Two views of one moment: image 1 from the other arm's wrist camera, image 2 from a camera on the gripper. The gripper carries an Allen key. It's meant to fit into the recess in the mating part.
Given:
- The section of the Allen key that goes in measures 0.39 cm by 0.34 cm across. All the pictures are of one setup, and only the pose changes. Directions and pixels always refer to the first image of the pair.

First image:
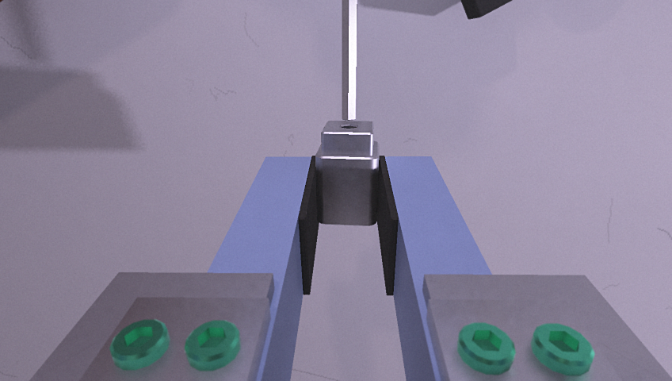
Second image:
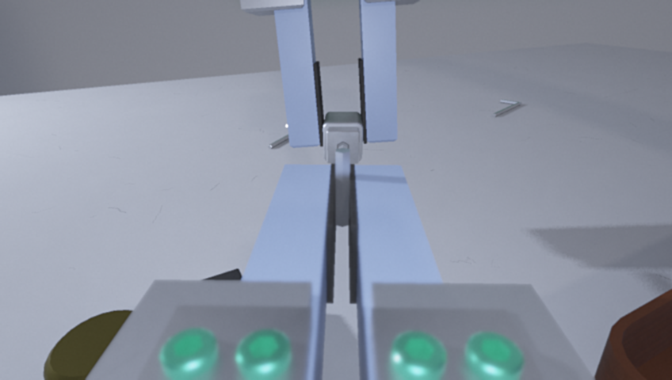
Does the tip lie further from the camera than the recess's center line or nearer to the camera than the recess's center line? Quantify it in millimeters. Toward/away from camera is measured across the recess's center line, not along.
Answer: 0.0 mm

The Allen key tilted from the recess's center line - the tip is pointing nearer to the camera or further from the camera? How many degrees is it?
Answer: 0 deg

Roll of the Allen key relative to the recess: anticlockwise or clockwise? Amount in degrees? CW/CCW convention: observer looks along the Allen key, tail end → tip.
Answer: 0 deg

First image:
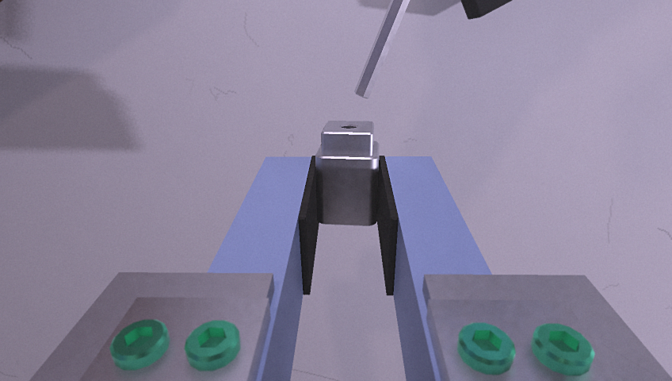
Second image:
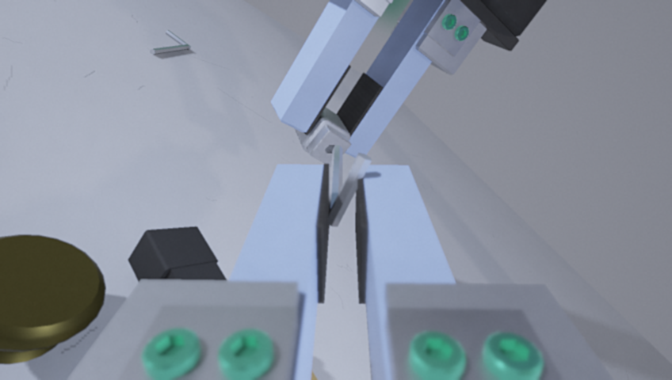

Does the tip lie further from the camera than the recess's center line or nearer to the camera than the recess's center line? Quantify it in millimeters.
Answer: 4.4 mm nearer

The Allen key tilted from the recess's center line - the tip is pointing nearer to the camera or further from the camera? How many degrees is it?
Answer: 0 deg

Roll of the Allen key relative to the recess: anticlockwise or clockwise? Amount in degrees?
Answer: 15 deg anticlockwise

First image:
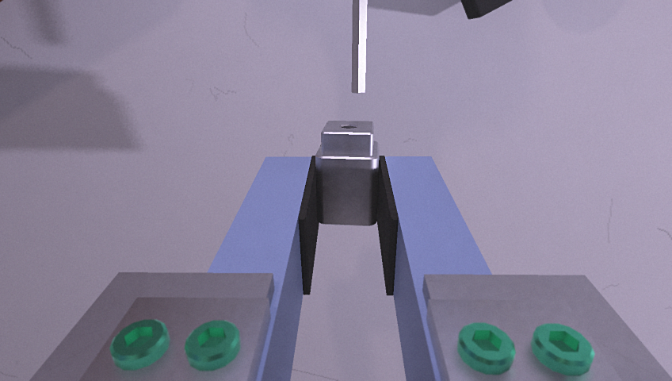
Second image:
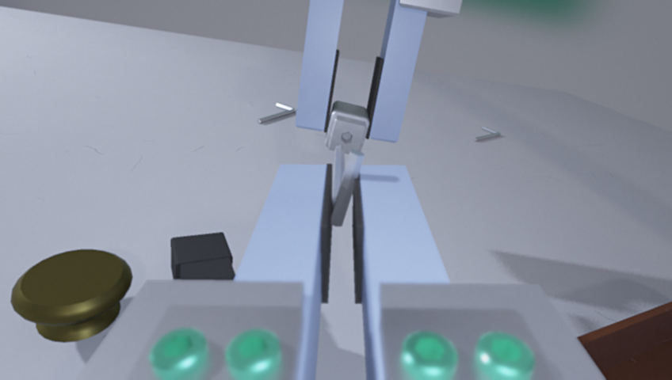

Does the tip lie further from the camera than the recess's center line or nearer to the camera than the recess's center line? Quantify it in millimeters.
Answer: 2.2 mm further

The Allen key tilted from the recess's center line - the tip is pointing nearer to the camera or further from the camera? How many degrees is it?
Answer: 1 deg further

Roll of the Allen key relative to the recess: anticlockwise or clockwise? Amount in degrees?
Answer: 2 deg clockwise

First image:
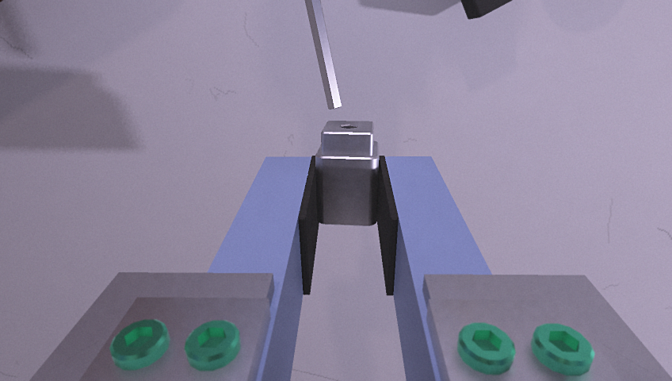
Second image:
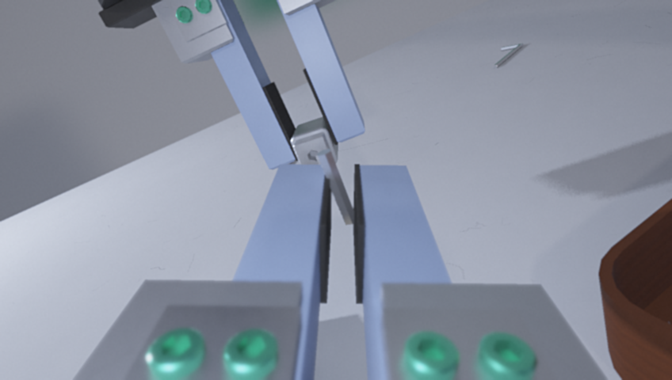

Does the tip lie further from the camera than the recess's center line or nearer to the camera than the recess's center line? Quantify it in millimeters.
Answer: 0.0 mm

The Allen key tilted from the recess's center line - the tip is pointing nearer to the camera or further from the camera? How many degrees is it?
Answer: 1 deg nearer

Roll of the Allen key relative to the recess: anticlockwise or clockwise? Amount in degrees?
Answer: 1 deg anticlockwise

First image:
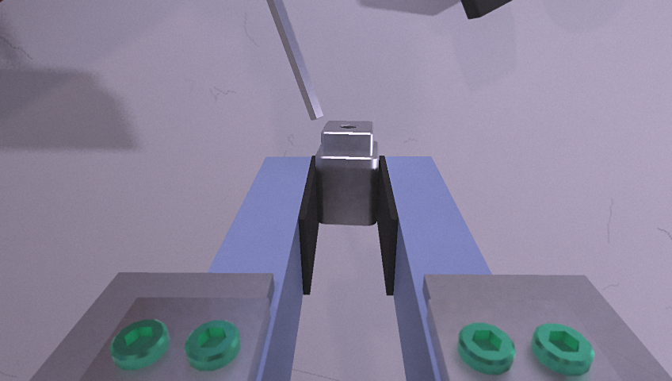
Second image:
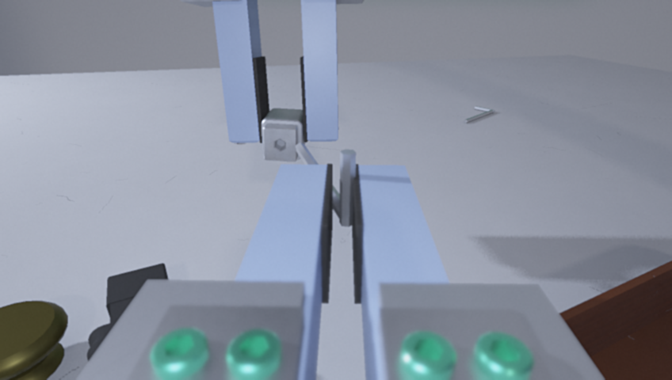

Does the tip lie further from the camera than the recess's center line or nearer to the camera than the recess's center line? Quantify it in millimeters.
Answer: 0.5 mm further

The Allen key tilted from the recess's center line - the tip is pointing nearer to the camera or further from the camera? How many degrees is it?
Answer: 3 deg nearer

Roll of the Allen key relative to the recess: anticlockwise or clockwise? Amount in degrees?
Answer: 3 deg anticlockwise
